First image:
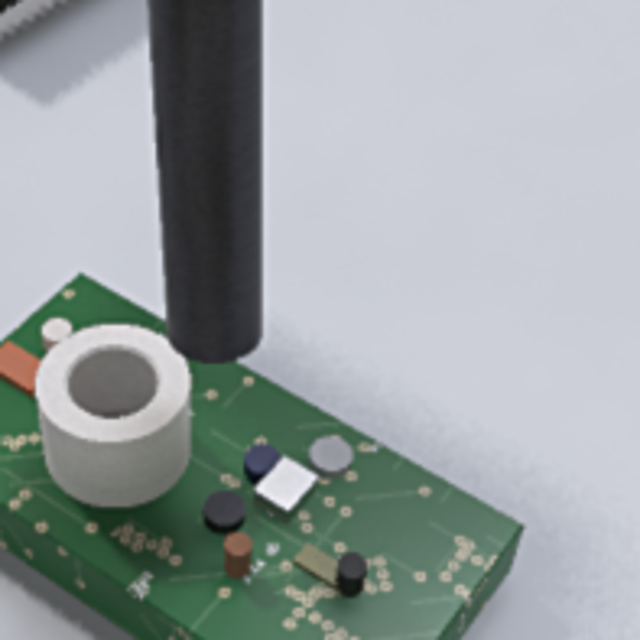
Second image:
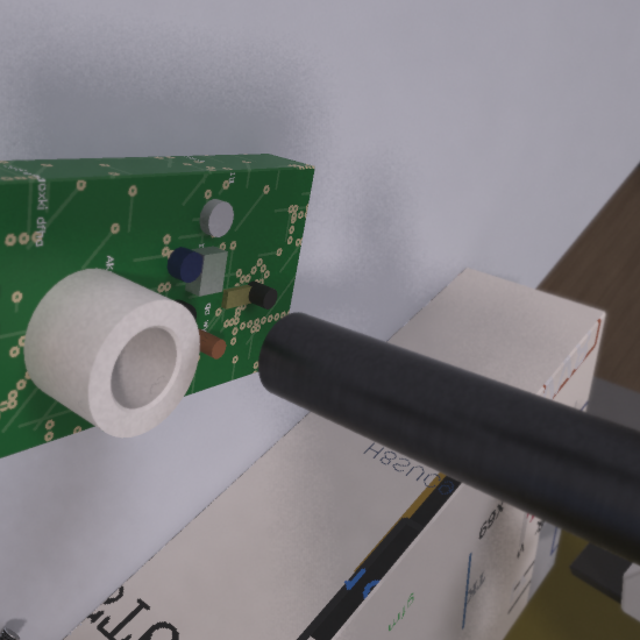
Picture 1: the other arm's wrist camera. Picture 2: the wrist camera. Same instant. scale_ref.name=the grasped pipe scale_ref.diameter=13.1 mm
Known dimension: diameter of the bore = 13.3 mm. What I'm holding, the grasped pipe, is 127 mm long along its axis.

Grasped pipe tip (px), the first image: (214, 332)
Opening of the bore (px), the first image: (112, 381)
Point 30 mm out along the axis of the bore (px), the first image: (101, 230)
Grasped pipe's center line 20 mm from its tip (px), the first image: (211, 210)
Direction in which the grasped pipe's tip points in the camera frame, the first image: [0.02, 0.74, 0.68]
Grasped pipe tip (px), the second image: (289, 353)
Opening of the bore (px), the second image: (147, 370)
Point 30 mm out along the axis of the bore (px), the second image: (302, 455)
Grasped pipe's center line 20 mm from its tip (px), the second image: (397, 398)
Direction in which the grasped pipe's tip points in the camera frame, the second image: [-0.66, -0.27, 0.70]
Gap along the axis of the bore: 15.3 mm
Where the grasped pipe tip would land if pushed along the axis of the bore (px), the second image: (216, 320)
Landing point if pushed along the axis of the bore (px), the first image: (214, 404)
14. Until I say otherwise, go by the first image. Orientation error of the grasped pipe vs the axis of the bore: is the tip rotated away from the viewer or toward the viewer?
Toward
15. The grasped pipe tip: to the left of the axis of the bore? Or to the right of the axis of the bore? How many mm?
14.6 mm right
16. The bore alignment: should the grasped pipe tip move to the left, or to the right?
Left
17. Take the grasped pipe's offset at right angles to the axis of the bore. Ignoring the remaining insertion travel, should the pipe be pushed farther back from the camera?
Yes.
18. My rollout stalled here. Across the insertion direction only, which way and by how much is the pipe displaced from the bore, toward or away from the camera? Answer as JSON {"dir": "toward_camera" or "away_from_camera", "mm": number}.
{"dir": "toward_camera", "mm": 5.0}
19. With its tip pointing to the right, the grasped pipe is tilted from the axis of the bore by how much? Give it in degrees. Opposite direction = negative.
1.4
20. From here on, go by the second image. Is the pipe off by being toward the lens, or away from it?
Away from the lens, 9.8 mm.
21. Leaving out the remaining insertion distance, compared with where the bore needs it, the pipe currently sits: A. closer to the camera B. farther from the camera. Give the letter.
B
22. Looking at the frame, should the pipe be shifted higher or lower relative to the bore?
Lower
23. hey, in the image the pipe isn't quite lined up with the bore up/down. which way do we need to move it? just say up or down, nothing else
down
